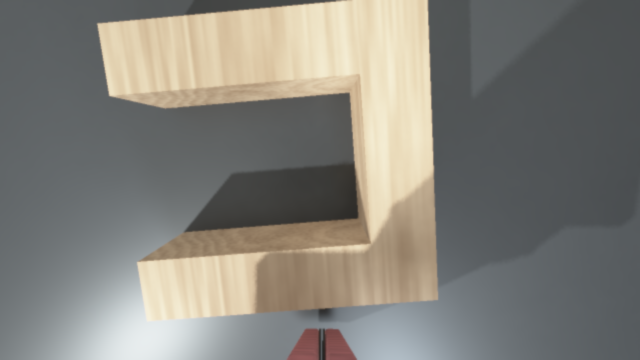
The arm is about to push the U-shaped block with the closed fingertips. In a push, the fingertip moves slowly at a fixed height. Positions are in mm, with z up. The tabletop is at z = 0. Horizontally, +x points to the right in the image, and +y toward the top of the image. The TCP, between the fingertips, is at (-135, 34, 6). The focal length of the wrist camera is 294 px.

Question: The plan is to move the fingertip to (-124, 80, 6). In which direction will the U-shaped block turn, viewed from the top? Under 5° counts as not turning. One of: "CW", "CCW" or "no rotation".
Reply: CCW
